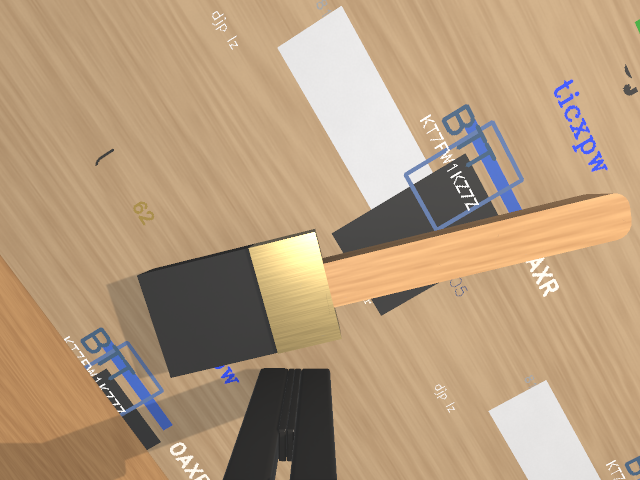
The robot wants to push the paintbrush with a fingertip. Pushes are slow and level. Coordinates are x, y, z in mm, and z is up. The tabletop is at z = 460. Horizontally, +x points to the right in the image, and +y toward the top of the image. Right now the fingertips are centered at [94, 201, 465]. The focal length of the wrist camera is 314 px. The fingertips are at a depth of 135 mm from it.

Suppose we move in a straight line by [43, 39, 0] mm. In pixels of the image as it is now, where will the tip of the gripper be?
[398, 291]

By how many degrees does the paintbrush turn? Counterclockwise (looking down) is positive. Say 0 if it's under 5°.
0

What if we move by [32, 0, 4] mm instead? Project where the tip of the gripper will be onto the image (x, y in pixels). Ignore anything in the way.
[370, 385]

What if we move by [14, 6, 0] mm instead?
[328, 367]
